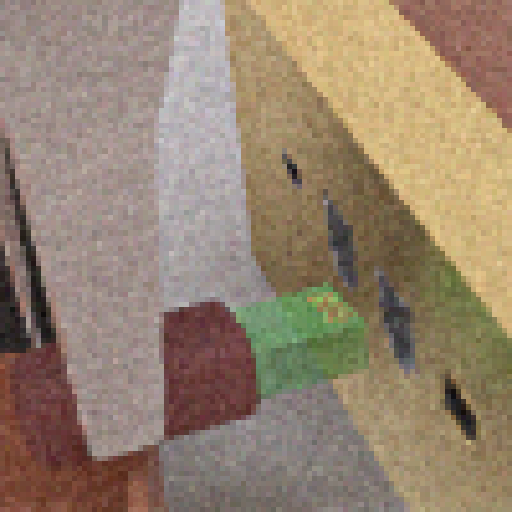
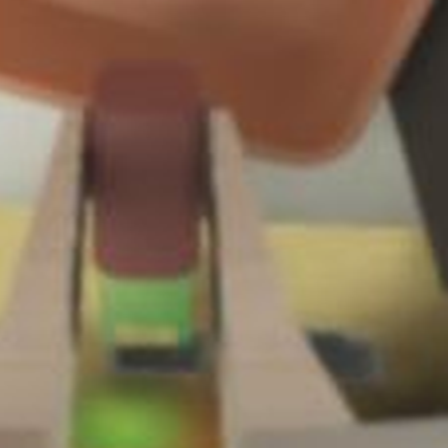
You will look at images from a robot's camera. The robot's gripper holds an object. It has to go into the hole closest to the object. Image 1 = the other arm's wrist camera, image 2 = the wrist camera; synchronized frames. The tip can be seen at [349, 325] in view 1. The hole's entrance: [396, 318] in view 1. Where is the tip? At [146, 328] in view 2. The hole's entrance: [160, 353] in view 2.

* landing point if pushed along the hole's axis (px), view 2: [141, 361]
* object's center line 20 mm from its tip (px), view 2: [146, 222]
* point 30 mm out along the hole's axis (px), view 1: [167, 368]
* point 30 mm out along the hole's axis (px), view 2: [187, 197]
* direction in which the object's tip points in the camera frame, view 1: [0.86, -0.27, 0.42]
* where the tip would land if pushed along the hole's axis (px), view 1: [401, 314]
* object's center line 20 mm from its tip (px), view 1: [199, 366]

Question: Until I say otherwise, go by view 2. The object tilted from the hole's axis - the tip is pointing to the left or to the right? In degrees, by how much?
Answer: 6.2° right

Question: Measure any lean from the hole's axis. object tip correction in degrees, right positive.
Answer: -6.2

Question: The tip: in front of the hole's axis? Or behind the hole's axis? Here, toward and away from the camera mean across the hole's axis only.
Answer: in front

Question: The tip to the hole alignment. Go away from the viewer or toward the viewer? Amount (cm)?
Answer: 0.2 cm away

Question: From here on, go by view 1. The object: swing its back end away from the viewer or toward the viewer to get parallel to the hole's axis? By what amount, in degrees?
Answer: 5.4° away

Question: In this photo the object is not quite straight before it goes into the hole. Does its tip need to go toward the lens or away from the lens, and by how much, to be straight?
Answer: Toward the lens, 5.4°

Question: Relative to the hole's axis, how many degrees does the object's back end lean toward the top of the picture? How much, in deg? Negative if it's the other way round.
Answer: -3.2

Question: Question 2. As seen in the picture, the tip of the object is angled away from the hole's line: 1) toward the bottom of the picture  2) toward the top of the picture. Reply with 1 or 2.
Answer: 2
